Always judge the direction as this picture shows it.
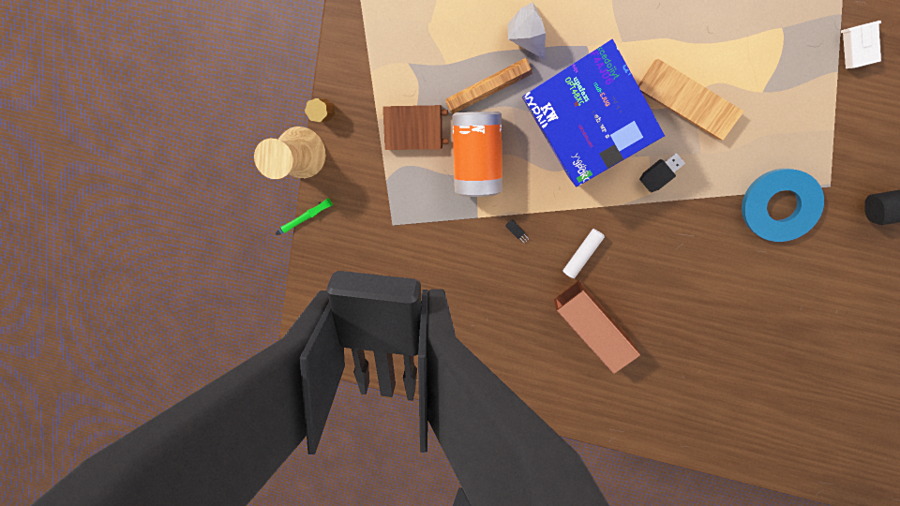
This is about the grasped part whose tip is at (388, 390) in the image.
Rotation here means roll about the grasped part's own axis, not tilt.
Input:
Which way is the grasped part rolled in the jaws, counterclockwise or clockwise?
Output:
clockwise
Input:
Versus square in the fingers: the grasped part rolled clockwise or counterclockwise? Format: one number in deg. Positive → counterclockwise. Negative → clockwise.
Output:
-9
